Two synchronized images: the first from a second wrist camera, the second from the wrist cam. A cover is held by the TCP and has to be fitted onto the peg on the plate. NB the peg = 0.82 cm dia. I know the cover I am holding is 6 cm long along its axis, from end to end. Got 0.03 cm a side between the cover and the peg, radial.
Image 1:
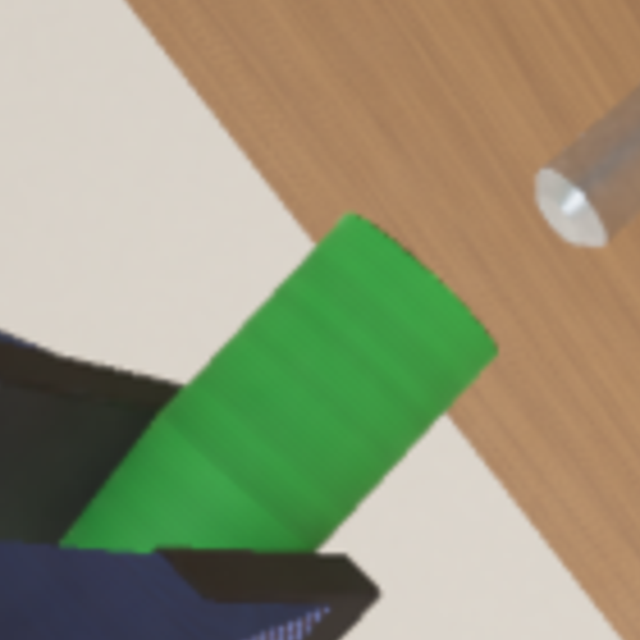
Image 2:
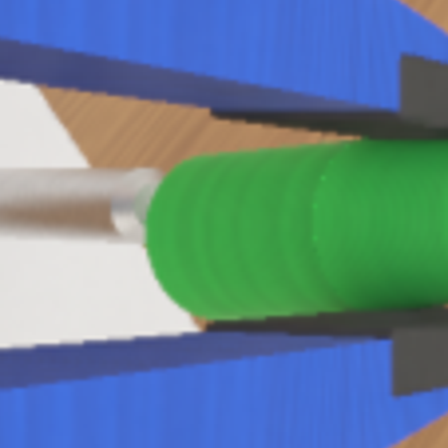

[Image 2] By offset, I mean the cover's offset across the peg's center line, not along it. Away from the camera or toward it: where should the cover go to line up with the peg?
Away from it
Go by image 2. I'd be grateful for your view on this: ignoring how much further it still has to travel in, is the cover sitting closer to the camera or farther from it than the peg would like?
closer
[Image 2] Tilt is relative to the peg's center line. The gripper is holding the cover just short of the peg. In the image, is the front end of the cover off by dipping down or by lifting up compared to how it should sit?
down
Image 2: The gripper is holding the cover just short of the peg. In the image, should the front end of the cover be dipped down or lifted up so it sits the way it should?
up
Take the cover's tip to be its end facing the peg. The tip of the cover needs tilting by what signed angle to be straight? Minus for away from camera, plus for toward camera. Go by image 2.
-7.6°
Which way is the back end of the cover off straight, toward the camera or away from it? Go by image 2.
Away from the camera, by 7.6°.
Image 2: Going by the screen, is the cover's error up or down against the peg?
The error is down on the screen.
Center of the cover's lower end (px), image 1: [424, 282]
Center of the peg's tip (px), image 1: [558, 219]
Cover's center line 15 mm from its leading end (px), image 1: [298, 419]
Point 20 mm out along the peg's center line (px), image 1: [378, 376]
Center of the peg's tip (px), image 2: [156, 206]
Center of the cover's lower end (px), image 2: [213, 236]
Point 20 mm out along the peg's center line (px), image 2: [272, 208]
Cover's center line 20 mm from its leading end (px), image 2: [363, 227]
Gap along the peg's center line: 12 mm
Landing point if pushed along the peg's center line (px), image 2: [144, 234]
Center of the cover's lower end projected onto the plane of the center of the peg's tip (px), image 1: [533, 189]
